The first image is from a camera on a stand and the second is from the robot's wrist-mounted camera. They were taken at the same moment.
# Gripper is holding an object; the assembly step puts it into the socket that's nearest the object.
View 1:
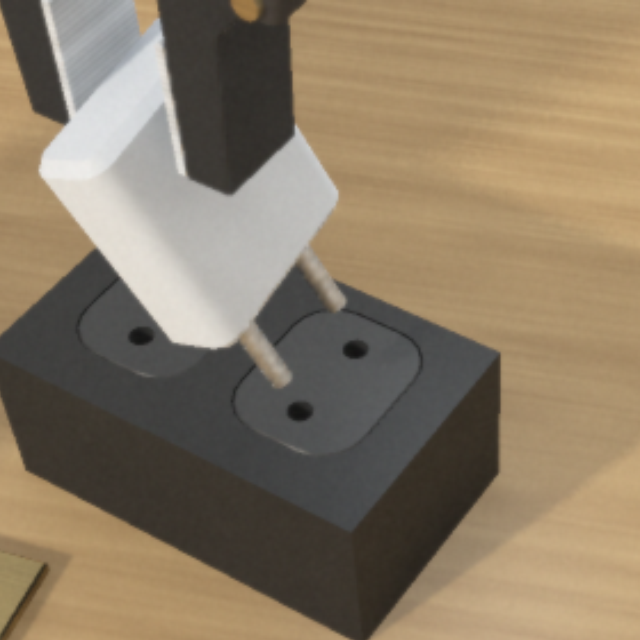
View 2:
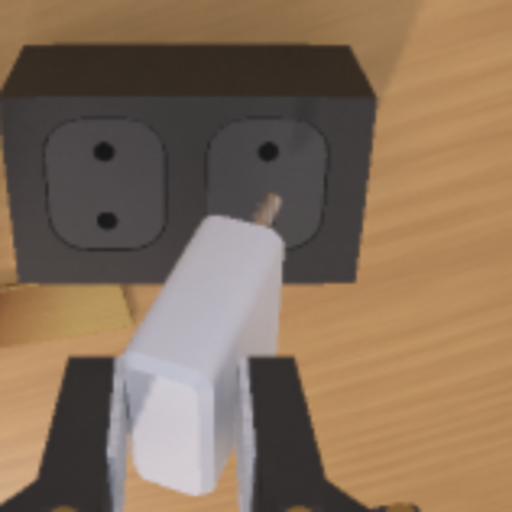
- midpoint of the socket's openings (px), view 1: [328, 379]
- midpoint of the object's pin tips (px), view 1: [310, 343]
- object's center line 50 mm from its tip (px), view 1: [165, 138]
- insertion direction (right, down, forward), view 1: [0.01, 0.60, 0.80]
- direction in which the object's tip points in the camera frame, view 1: [0.42, 0.60, 0.68]
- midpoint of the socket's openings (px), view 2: [266, 187]
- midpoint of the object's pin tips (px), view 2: [271, 231]
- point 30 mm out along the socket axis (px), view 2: [278, 255]
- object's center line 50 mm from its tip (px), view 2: [188, 392]
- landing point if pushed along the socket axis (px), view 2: [266, 202]
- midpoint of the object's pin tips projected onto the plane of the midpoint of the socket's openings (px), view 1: [316, 393]

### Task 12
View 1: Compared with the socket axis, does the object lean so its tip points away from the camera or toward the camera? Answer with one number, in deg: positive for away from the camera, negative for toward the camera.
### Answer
-7

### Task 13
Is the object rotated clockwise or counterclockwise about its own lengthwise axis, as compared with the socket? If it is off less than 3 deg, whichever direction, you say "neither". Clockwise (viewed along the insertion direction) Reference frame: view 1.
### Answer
neither

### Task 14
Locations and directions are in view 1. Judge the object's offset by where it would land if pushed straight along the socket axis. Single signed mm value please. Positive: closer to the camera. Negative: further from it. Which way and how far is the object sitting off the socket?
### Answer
3.2

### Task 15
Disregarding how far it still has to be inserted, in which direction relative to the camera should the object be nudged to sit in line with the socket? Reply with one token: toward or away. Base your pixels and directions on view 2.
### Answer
toward

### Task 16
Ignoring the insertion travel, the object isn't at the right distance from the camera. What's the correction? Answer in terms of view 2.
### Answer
Bring it closer to the camera.
